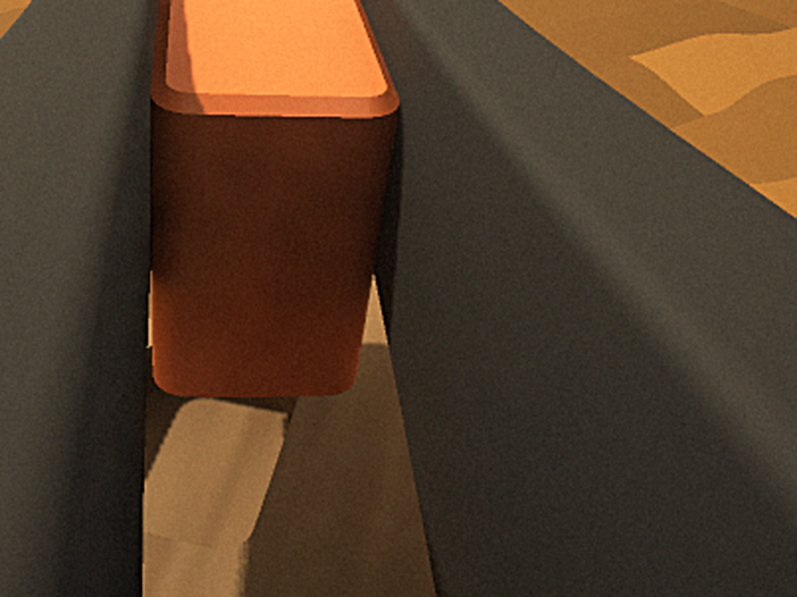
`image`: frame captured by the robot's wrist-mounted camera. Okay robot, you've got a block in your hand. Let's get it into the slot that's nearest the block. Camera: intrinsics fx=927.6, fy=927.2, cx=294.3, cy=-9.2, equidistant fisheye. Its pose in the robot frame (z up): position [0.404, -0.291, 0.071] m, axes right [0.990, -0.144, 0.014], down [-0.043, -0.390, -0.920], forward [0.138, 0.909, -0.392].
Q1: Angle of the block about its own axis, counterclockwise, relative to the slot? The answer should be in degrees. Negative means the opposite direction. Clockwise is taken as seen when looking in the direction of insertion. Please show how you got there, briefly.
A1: Across its bottom, its midline runs from (166, 310) to (329, 310)
Matched to the slot, that would run from (171, 292) to (328, 328)
So it's rolled about 19° counterclockwise
=> 19
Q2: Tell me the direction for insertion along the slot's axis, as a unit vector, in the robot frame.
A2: [0.00, 0.00, -1.00]
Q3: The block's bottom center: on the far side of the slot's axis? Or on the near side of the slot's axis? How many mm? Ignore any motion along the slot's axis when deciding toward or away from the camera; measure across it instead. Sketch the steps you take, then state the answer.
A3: Bottom at (248, 311), slot at (189, 437)
Gap along the axis ≈ 11.7 mm
Pushed straight in, it lands at (250, 405)
Its miss has a component of 28.9 px to the far side
Scale that way ≈ 8.53 px/mm
Offset = 28.9 / 8.53 = 3.4 mm
=> 3.4 mm to the far side
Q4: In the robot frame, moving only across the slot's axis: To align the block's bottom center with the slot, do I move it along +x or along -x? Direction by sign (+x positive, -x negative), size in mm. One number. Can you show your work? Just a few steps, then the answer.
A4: Move right ≈ -5.4 mm, along [1.00, -0.04, 0.00]
Move to the far side ≈ -3.4 mm, along [0.04, 1.00, 0.00]
x: -5.4 × 1.0 + -3.4 × 0.04 = -5.5 mm
=> -5.5
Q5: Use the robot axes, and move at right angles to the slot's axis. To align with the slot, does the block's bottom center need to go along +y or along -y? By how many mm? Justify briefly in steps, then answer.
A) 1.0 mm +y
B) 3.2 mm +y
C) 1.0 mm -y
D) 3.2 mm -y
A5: Move right ≈ -5.4 mm, along [1.00, -0.04, 0.00]
Move to the far side ≈ -3.4 mm, along [0.04, 1.00, 0.00]
y: -5.4 × -0.04 + -3.4 × 1.0 = -3.2 mm
=> D
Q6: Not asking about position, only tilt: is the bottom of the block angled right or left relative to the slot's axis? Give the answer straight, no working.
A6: left
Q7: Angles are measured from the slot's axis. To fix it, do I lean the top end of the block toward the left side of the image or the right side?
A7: Left side
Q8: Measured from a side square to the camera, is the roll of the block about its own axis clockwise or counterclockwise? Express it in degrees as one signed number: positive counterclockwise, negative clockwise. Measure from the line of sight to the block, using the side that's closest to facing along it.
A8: 6
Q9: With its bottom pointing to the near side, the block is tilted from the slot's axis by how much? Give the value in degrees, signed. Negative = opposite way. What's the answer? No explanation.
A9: 0
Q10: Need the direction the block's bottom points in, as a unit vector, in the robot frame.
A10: [-0.06, 0.00, -1.00]
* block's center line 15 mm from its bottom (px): (259, 156)
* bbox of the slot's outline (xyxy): [56, 338, 307, 556]
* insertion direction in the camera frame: [-0.01, 0.92, 0.39]
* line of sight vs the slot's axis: 40°
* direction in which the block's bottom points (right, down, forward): [-0.08, 0.92, 0.38]
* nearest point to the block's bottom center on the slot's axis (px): (181, 343)
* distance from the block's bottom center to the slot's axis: 6.4 mm
